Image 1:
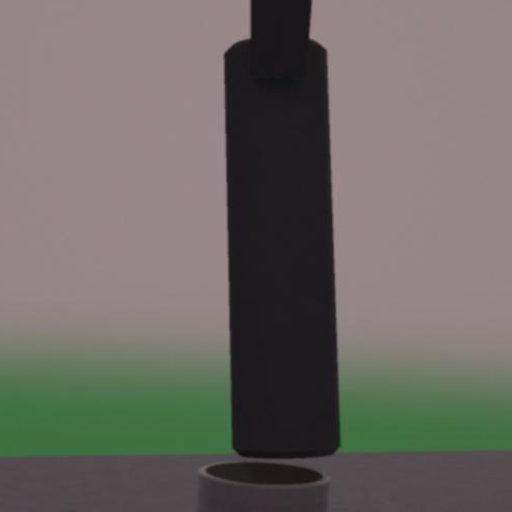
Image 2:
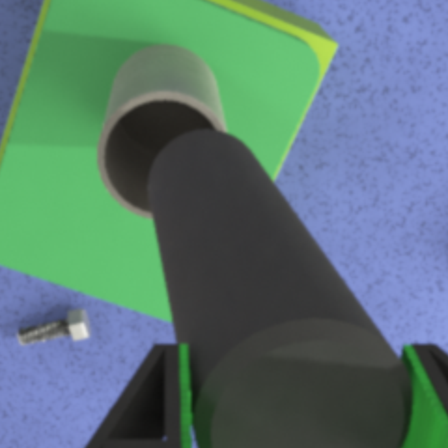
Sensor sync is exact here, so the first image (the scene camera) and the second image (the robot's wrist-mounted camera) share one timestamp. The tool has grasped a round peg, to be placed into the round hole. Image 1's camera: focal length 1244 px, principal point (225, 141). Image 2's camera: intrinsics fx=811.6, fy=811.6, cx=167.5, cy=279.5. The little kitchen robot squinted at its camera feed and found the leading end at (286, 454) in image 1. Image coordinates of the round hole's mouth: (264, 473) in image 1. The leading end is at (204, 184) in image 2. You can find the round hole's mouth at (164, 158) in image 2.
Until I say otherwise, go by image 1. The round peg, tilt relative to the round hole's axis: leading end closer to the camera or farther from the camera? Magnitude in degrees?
closer, 4°

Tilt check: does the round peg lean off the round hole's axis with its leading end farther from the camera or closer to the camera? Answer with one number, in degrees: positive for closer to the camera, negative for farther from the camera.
4

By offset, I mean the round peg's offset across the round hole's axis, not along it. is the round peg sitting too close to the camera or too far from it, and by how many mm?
too far from the camera, 10.1 mm

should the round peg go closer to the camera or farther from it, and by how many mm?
closer to the camera, 10.1 mm

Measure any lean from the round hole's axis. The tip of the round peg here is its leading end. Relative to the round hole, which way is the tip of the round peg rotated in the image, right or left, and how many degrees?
Right, 4 degrees

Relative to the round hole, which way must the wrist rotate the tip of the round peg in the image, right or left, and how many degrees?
Left, 4 degrees

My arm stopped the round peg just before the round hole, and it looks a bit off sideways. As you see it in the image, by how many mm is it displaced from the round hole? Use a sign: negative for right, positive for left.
-5.6 mm
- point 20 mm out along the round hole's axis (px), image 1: (267, 394)
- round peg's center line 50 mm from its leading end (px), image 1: (281, 265)
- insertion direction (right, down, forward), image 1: [-0.05, 1.00, -0.08]
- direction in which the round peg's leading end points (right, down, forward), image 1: [0.02, 0.99, -0.16]
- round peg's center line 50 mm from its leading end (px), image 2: (234, 255)
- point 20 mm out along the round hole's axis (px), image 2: (163, 186)
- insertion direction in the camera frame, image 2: [0.00, -0.45, 0.89]
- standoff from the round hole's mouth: 3.3 mm
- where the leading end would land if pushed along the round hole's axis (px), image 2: (203, 179)
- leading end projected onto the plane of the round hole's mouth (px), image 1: (285, 467)
